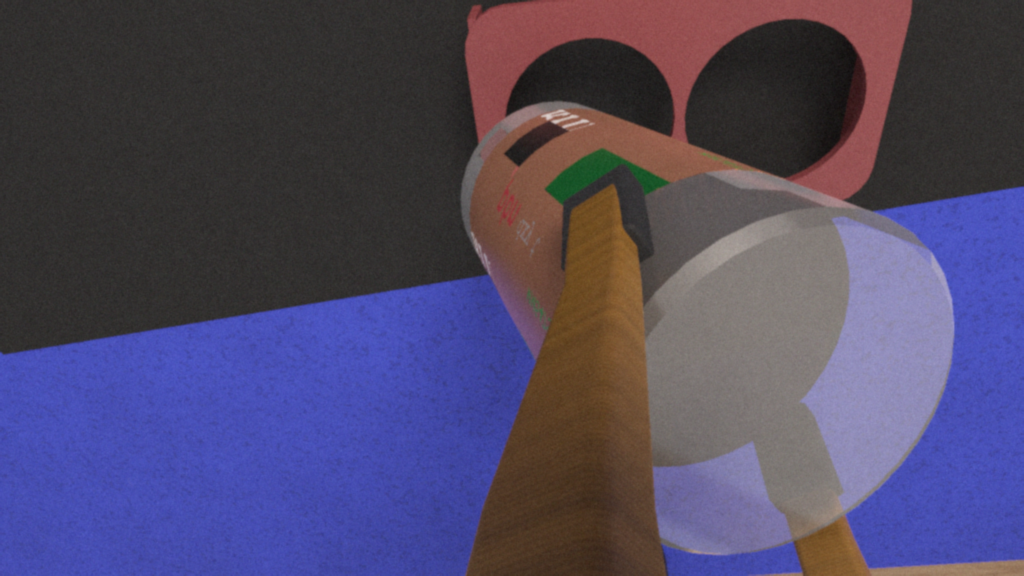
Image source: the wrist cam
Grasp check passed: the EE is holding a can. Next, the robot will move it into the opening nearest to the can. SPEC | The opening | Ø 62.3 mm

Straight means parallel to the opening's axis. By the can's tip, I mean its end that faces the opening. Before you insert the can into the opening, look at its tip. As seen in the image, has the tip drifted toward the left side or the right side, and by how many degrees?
The left side, 17.5 degrees
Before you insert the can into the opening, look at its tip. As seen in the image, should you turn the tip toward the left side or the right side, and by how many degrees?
The right side, 17.5 degrees
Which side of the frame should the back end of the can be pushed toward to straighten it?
Left
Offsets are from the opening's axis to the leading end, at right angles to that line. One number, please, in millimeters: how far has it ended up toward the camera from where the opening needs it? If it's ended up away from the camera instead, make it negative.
-8 mm
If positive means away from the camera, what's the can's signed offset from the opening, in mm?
+8 mm
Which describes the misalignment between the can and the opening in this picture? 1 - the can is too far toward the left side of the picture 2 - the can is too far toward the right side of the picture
1
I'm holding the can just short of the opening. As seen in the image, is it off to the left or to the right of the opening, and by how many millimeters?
To the left, 14 mm
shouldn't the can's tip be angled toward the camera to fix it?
yes
